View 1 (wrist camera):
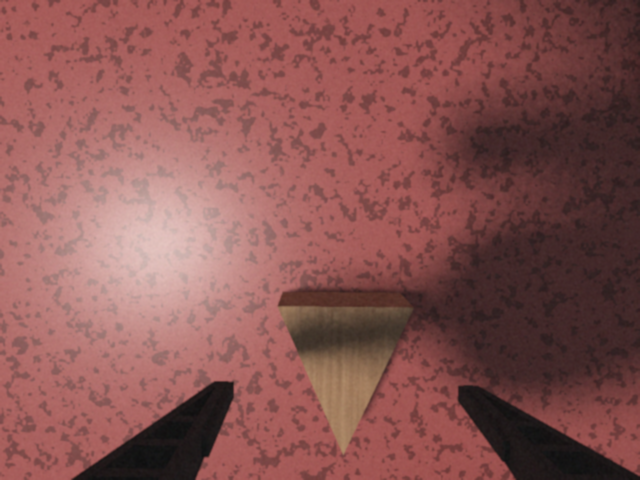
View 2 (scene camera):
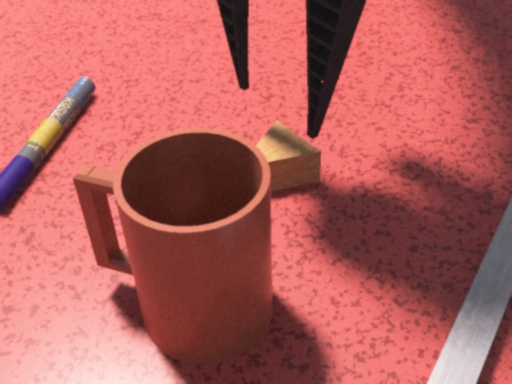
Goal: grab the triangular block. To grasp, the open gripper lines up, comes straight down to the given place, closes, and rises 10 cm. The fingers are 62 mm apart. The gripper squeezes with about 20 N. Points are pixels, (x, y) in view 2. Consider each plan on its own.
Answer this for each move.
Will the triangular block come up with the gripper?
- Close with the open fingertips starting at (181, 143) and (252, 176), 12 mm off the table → No
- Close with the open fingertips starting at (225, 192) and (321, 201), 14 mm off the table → No
